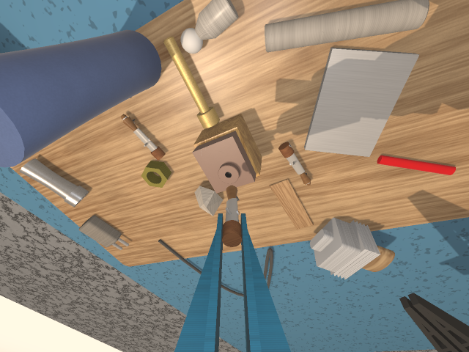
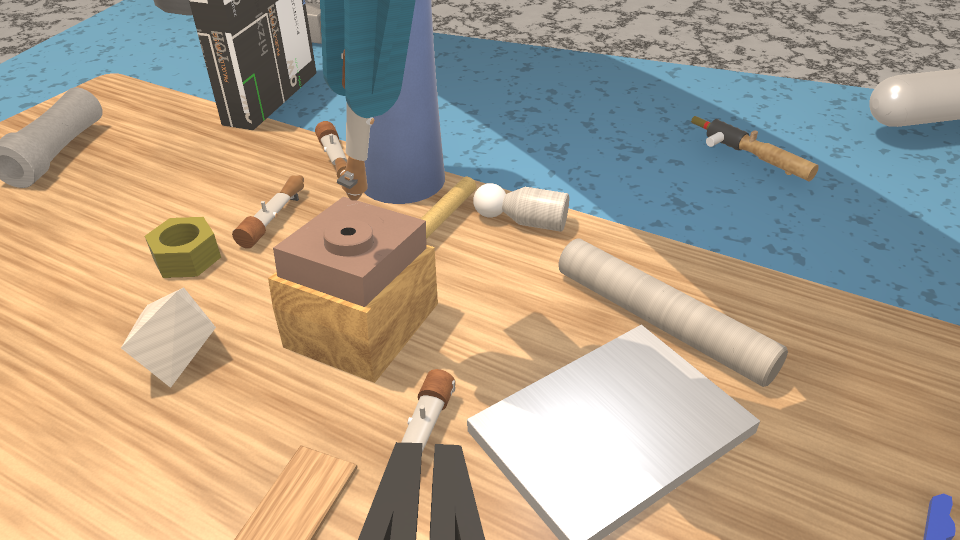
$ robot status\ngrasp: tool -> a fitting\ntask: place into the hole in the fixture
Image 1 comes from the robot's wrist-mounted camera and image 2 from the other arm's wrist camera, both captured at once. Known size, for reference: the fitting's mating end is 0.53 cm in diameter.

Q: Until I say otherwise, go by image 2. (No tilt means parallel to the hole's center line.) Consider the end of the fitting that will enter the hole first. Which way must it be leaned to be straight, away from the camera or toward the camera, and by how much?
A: Toward the camera, 10°

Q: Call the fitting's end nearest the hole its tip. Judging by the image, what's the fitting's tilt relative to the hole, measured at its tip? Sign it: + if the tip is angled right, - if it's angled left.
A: -6°

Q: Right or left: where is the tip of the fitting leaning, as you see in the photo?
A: left

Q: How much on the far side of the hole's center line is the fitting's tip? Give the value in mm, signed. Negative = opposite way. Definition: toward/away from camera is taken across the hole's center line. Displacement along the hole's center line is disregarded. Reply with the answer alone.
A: -5
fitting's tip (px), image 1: (231,186)
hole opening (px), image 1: (228,174)
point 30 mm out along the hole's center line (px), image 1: (219,196)
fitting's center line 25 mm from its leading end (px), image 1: (231,208)
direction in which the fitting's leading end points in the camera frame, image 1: [-0.02, -0.52, 0.85]
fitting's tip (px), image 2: (353,197)
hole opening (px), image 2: (348,231)
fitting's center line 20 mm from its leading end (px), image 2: (356,147)
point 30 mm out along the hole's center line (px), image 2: (341,153)
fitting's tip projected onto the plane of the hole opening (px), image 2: (356,239)
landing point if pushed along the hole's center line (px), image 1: (235,175)
